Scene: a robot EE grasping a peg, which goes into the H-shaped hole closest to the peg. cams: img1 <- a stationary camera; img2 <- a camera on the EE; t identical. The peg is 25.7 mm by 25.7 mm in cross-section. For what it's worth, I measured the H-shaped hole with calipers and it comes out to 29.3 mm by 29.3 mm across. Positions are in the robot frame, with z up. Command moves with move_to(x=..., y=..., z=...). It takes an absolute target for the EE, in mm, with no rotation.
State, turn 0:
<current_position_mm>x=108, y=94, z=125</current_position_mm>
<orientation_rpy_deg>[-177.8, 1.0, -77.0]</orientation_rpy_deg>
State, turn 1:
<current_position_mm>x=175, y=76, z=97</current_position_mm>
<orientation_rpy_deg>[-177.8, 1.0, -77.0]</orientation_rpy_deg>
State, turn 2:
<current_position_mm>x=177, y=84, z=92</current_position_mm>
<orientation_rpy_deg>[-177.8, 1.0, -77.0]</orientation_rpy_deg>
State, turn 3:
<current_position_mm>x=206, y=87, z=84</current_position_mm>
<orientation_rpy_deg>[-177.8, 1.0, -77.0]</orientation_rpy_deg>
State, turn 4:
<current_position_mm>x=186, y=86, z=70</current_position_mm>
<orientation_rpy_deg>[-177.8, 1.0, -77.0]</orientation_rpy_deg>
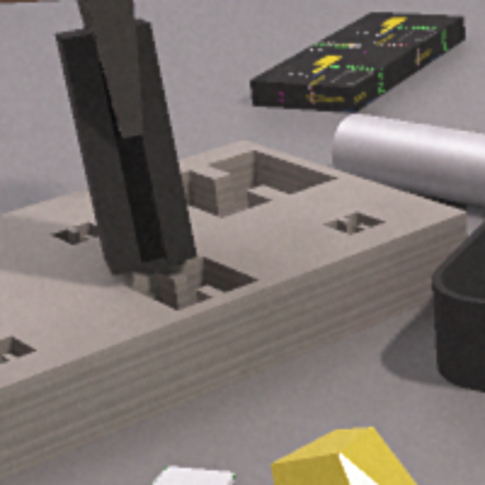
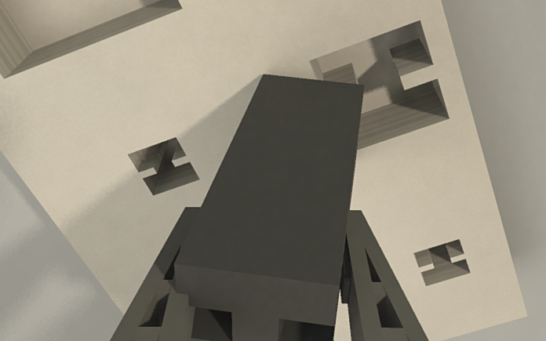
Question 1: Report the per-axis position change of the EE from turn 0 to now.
x=78, y=-8, z=-55

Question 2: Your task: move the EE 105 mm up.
move_to(x=186, y=86, z=175)
